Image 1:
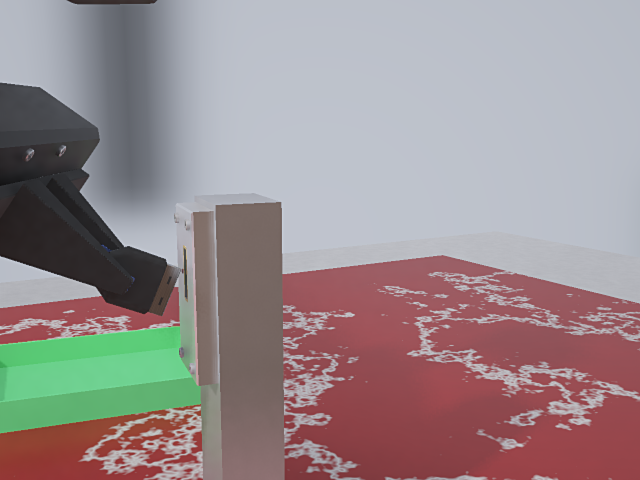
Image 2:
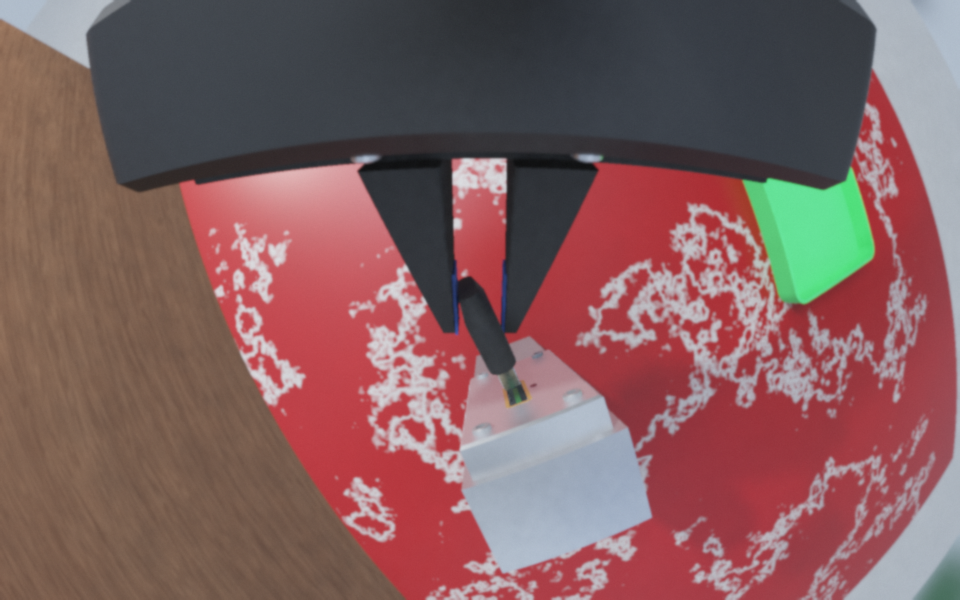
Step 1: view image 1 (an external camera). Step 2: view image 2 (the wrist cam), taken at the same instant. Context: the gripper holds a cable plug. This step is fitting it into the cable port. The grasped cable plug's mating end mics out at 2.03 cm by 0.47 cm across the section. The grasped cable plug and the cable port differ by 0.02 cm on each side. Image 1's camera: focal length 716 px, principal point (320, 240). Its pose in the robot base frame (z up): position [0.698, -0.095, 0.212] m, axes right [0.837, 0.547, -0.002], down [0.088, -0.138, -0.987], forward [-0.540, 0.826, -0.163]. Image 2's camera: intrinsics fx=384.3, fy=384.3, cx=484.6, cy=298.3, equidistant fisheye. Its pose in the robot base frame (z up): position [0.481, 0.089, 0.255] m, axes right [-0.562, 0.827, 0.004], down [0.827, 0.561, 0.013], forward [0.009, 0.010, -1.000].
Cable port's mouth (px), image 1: (185, 273)
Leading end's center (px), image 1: (170, 291)
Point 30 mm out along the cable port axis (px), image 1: (108, 279)
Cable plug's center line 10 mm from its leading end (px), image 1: (147, 284)
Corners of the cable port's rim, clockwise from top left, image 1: (183, 247), (186, 249), (187, 300), (185, 297)
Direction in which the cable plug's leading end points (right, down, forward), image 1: [0.82, 0.34, 0.46]
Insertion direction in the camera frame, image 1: [0.93, -0.06, 0.36]
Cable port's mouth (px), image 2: (515, 392)
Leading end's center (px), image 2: (505, 367)
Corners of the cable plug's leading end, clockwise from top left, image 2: (492, 353), (505, 347), (521, 384), (505, 391)
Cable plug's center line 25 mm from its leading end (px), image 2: (471, 297)
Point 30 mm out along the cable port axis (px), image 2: (477, 291)
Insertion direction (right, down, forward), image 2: [0.35, 0.94, 0.01]
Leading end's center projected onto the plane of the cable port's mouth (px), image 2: (512, 387)
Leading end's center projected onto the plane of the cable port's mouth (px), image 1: (186, 290)
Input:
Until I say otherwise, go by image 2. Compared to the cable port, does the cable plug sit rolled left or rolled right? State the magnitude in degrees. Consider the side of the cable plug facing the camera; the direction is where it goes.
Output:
0°
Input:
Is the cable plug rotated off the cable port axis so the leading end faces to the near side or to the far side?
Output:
Far side
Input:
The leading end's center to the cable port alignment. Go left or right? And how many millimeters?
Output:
Right, 0.2 mm
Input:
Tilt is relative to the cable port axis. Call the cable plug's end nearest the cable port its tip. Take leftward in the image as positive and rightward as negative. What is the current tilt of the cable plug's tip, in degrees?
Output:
-4°
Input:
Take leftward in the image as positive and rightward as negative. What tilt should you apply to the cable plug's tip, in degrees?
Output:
4°
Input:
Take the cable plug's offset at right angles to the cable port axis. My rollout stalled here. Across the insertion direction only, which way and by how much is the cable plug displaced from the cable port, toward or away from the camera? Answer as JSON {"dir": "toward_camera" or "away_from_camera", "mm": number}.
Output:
{"dir": "away_from_camera", "mm": 6.8}
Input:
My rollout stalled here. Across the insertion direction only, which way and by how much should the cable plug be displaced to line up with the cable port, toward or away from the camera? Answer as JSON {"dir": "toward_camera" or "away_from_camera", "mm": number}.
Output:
{"dir": "toward_camera", "mm": 6.8}
